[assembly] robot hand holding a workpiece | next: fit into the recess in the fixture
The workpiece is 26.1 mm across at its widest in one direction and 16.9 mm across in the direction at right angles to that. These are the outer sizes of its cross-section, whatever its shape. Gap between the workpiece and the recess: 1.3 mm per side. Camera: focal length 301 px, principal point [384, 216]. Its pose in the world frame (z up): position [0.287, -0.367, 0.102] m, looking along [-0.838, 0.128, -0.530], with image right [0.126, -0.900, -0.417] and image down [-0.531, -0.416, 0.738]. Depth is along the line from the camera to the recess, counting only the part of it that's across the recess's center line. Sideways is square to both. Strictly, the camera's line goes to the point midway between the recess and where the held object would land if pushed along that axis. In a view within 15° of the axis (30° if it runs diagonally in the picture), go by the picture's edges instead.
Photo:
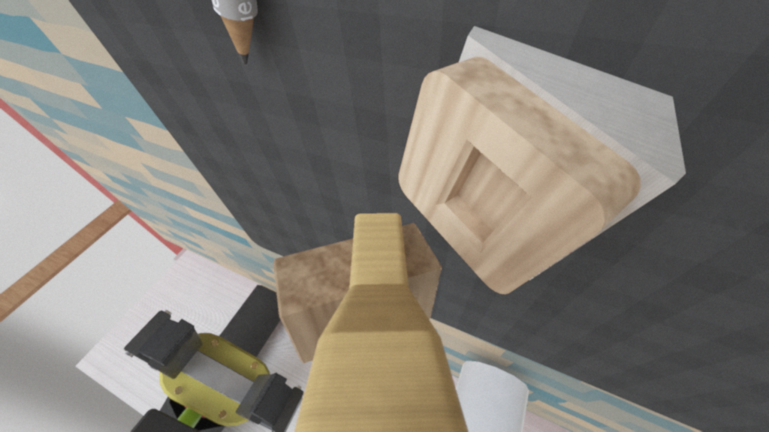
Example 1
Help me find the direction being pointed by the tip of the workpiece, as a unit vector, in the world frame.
[0.03, -0.72, -0.70]

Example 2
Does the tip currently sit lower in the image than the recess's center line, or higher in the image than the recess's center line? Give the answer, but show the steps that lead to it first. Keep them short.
Tip at [423, 272], recess at [474, 201]
Gap along the axis ≈ 23.6 mm
Pushed straight in, it lands at [476, 234]
Its miss has a component of 28.2 px toward the bottom of the picture
Scale that way ≈ 3.18 px/mm
Offset = 28.2 / 3.18 = 8.9 mm
=> lower

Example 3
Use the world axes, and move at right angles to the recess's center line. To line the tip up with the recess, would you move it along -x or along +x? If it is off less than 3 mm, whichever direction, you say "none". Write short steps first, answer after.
Move toward the bottom of the picture ≈ -8.9 mm, along [-0.21, -0.86, 0.46]
Move to the far side ≈ -8.8 mm, along [-0.98, 0.19, -0.10]
x: -8.9 × -0.21 + -8.8 × -0.98 = 10.5 mm
=> +x

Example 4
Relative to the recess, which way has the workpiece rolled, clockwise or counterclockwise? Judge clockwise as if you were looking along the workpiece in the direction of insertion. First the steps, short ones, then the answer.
Across its tip, its midline runs from [413, 253] to [435, 293]
Matched to the recess, that would run from [414, 249] to [434, 297]
So it's rolled about 16° counterclockwise
=> counterclockwise

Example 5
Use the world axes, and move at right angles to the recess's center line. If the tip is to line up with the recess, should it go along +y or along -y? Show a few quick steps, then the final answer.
Move toward the bottom of the picture ≈ -8.9 mm, along [-0.21, -0.86, 0.46]
Move to the far side ≈ -8.8 mm, along [-0.98, 0.19, -0.10]
y: -8.9 × -0.86 + -8.8 × 0.19 = 6.0 mm
=> +y

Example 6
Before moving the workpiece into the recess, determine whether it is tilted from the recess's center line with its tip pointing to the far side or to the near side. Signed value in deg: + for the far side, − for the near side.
-6

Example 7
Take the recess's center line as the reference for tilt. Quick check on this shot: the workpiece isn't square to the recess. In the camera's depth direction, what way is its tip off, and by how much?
Toward the camera, 6°

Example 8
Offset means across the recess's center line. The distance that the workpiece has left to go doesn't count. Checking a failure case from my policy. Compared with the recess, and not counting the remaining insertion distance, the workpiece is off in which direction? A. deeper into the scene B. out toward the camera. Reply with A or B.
A

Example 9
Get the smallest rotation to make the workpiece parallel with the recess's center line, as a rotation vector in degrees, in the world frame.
[18, 2, -1]

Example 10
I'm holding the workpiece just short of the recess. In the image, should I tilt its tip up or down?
Up

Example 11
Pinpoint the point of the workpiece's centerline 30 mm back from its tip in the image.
[324, 302]

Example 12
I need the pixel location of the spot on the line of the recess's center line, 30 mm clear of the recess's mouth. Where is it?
[399, 250]

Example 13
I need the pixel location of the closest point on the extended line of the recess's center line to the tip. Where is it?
[417, 238]
